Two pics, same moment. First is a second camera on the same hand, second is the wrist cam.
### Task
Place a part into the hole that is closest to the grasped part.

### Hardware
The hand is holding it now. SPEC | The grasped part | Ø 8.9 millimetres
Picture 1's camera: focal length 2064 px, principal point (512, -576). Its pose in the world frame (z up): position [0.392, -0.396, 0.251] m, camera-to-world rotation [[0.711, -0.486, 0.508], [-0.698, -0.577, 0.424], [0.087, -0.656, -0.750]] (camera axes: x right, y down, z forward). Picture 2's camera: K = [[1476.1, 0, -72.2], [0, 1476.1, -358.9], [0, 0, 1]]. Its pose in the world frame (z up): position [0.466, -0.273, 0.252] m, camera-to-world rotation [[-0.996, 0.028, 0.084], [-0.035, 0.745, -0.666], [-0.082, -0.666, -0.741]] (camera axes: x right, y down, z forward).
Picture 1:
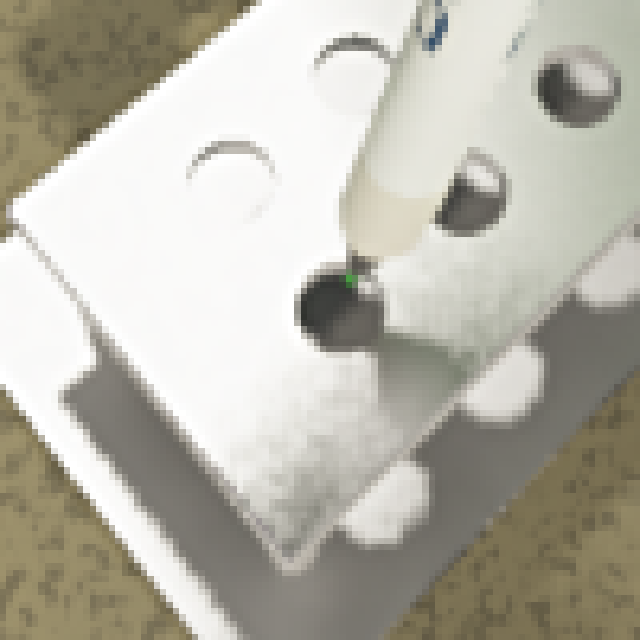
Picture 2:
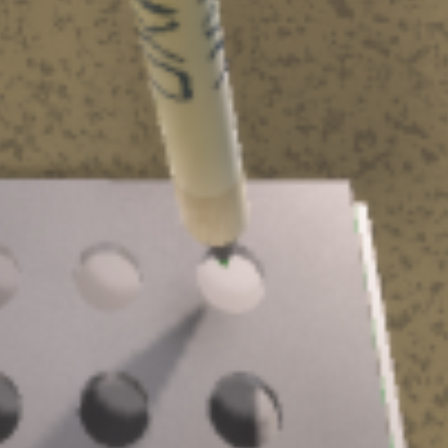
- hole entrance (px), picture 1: (340, 306)
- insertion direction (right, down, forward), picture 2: [0.08, 0.67, 0.74]
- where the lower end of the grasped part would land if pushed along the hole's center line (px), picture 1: (349, 298)
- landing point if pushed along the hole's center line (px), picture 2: (222, 277)
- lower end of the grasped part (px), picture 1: (351, 280)
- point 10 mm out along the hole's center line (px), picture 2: (236, 252)
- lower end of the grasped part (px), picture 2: (224, 264)
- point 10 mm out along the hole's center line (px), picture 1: (342, 272)
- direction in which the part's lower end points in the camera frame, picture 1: [-0.23, 0.68, 0.70]
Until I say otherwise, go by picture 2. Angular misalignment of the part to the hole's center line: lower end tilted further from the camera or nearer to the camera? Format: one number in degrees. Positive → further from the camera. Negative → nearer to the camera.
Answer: -1
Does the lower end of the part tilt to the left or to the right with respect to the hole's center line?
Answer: right
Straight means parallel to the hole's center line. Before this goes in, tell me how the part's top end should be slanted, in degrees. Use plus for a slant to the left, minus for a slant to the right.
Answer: -9°
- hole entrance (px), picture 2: (231, 277)
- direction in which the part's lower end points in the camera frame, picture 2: [0.22, 0.70, 0.68]
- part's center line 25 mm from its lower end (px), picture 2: (209, 182)
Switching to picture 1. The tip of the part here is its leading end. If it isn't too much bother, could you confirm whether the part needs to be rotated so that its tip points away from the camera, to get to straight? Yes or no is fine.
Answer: Yes
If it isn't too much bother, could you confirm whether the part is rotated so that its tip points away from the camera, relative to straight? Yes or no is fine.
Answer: No
